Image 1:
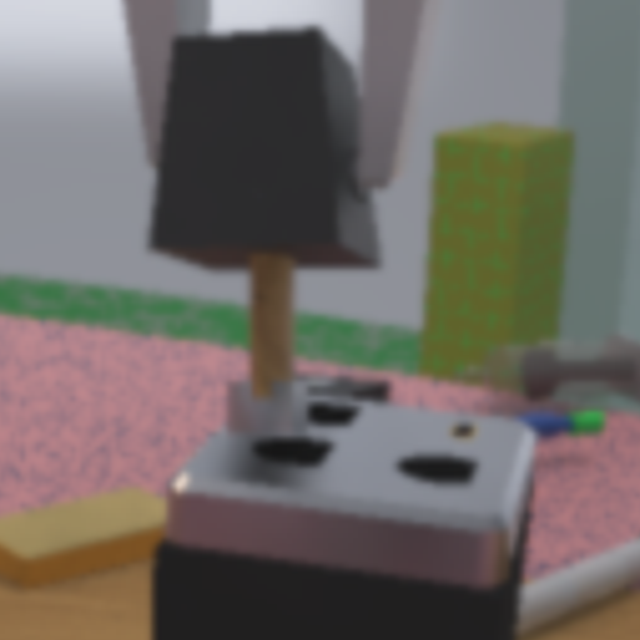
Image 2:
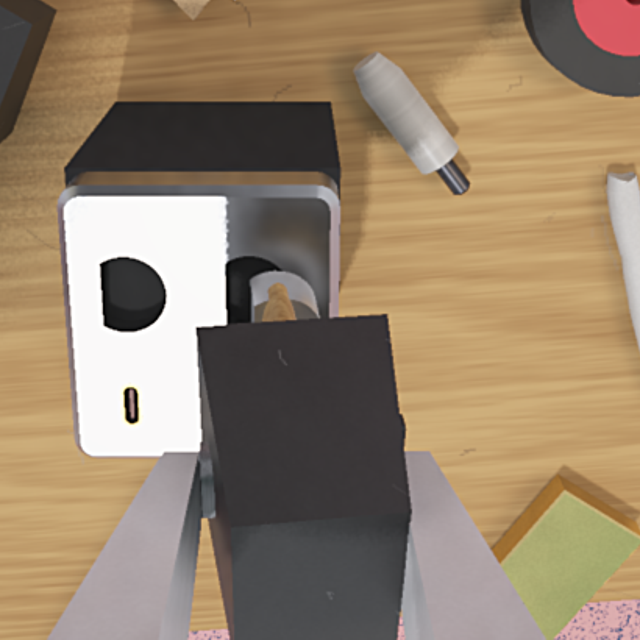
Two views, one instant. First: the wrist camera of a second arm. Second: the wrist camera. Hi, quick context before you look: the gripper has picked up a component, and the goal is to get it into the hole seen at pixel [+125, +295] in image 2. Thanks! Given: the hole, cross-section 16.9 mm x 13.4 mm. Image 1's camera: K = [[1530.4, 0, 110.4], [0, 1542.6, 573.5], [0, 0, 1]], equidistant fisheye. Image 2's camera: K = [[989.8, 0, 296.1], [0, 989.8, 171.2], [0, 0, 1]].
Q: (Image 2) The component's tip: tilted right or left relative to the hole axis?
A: Left

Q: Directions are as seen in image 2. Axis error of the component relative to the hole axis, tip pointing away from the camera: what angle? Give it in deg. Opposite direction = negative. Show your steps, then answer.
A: Tip at [274, 302]
50 mm back along its center line: [305, 505]
If it were straight, that would be at [266, 442]
The difference has a component of 61.6 px away from the camera
At about 5.71 px/mm, that's 61.6 / 5.71 = 10.8 mm
Its back end leans asin(10.8 / 50) = 12° that way, so its tip points toward the camera
Answer: -12
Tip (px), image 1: [273, 434]
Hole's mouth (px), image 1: [445, 469]
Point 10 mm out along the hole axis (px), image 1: [451, 411]
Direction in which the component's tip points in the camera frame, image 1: [0.01, 0.99, 0.10]
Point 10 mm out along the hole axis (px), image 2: [116, 316]
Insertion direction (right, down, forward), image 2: [0.00, -0.29, 0.96]
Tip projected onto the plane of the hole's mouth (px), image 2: [274, 297]
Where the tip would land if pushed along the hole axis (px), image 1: [272, 446]

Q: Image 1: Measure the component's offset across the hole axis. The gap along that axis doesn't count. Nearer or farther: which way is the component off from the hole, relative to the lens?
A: Farther

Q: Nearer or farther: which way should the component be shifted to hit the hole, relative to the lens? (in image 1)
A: Nearer
